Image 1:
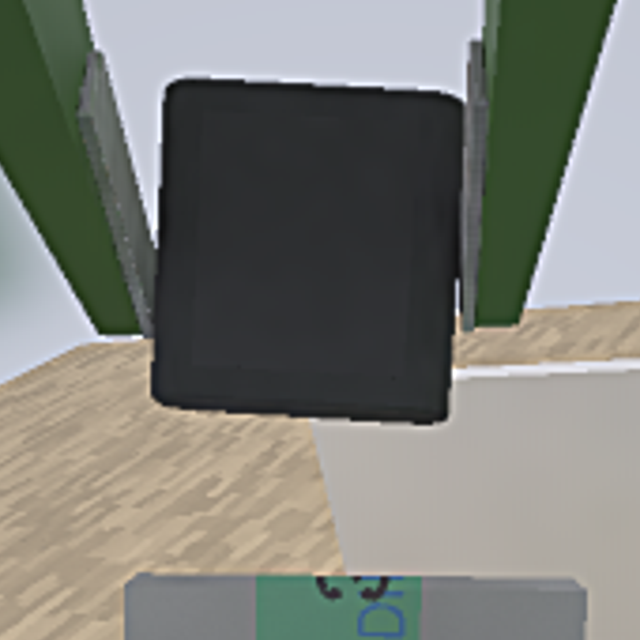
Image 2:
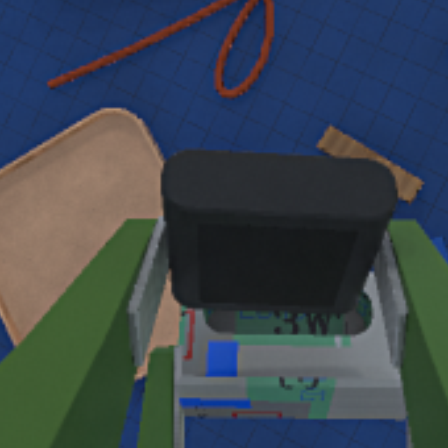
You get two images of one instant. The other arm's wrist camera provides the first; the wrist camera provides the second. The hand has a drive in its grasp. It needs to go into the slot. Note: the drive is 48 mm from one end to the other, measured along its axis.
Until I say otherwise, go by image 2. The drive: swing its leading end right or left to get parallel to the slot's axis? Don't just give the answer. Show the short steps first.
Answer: Leading end at [266, 285]
30 mm back along its center line: [274, 227]
If it were straight, that would be at [267, 226]
The difference has a component of 7.0 px right
At about 4.49 px/mm, that's 7.0 / 4.49 = 1.6 mm
Its tail end leans asin(1.6 / 30) = 3° that way, so its leading end points left
Final answer: Right

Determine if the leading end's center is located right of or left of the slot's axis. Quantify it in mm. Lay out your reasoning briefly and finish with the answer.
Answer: Leading end at [266, 285], slot at [288, 308]
Gap along the axis ≈ 26.4 mm
Pushed straight in, it lands at [265, 326]
Its miss has a component of 21.9 px left
Scale that way ≈ 3.46 px/mm
Offset = 21.9 / 3.46 = 6.3 mm
Final answer: 6.3 mm left

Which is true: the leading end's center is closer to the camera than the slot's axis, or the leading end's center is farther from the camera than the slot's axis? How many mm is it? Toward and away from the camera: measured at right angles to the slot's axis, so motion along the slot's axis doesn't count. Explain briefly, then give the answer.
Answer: Image 2: leading end at [266, 285], slot at [288, 308]
Image 1: leading end at [300, 411], slot at [341, 575]
Let g be the gap along the axis, d the offset away from image 2's camera, and s the offset to the right in image 2
s ≈ -6.3 mm
In image 2 it looks 5.4 mm out along the axis: 0.41 g + 0.91 d + 0.03 s = 5.4
In image 1 it looks 26.4 mm out along the axis: 1.0 g = 26.4
Solving: g = 26.4 mm, d = -5.8 mm
Final answer: 5.8 mm closer

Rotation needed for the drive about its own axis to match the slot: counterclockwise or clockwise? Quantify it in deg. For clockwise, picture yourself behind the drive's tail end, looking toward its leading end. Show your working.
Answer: Across its leading end, its midline runs from [174, 282] to [356, 289]
Matched to the slot, that would run from [174, 282] to [356, 289]
So it's rolled about 0°
Final answer: 0°
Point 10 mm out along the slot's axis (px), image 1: [341, 515]
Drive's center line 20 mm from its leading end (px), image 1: [307, 285]
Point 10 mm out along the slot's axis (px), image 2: [289, 294]
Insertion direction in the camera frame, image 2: [-0.04, 0.49, 0.87]
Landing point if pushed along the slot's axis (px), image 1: [299, 574]

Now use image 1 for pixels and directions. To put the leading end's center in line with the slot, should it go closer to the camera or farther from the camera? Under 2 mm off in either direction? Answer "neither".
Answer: Farther

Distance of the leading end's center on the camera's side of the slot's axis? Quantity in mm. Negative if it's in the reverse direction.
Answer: 5.0

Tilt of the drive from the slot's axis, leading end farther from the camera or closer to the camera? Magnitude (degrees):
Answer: 0°
